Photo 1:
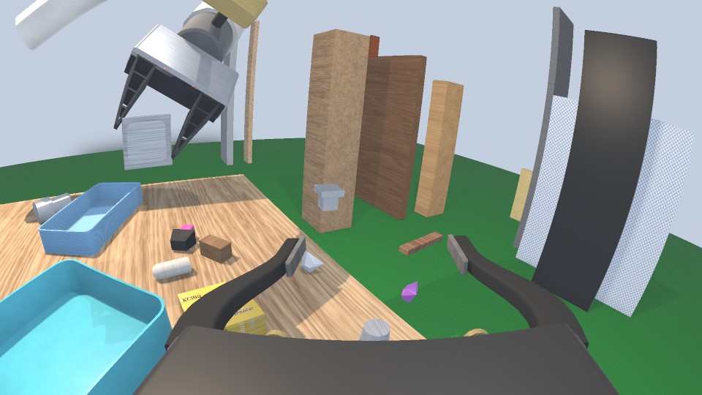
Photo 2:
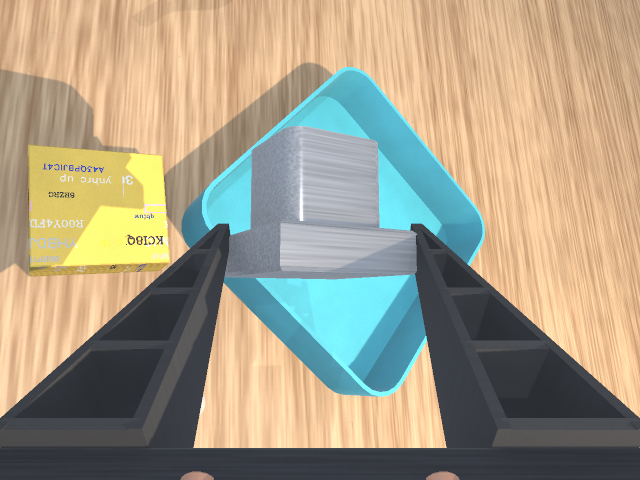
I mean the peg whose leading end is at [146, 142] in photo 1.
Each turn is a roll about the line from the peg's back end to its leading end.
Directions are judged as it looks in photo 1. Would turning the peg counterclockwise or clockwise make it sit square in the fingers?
Clockwise
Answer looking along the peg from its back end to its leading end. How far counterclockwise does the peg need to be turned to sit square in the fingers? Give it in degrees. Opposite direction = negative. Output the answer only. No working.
31
